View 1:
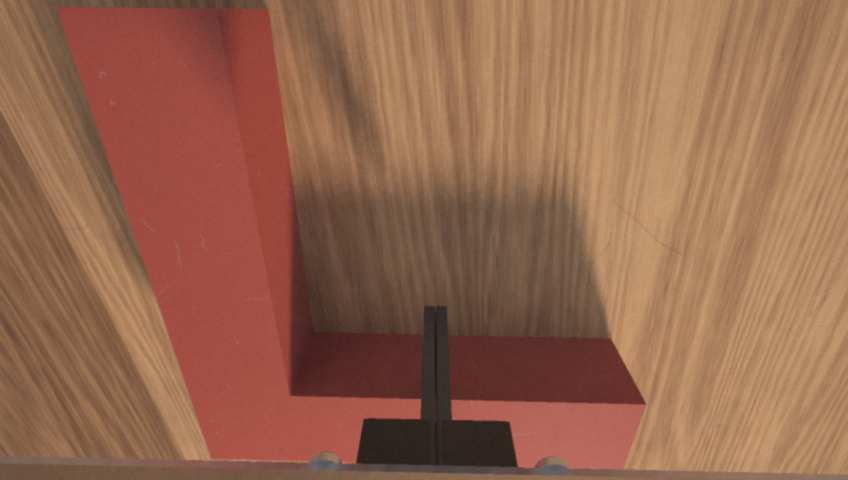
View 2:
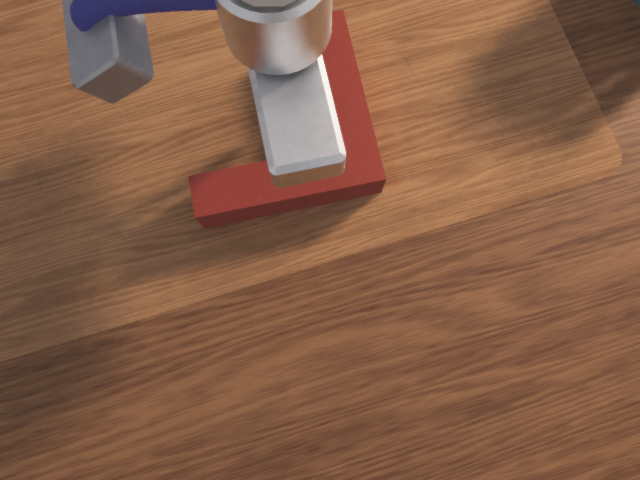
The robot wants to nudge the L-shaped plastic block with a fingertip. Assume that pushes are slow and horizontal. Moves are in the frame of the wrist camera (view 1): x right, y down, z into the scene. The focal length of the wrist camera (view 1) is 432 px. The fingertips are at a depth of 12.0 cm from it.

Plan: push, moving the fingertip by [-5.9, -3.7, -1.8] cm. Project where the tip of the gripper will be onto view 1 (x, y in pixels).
[187, 177]

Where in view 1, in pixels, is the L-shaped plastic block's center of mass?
[345, 330]

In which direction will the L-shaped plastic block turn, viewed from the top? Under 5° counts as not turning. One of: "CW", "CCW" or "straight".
CCW
